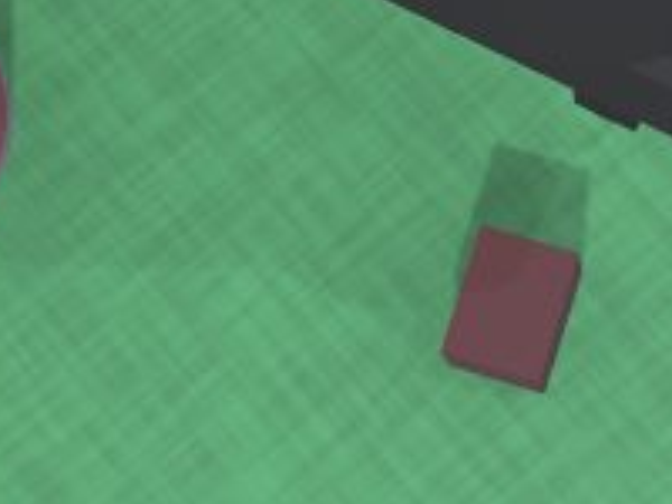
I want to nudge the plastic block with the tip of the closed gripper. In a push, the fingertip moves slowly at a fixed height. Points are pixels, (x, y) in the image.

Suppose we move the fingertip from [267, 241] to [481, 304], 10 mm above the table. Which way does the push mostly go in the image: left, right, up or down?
right

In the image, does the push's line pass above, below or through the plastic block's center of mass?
Through it

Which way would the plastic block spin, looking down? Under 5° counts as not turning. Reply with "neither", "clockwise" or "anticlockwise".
neither
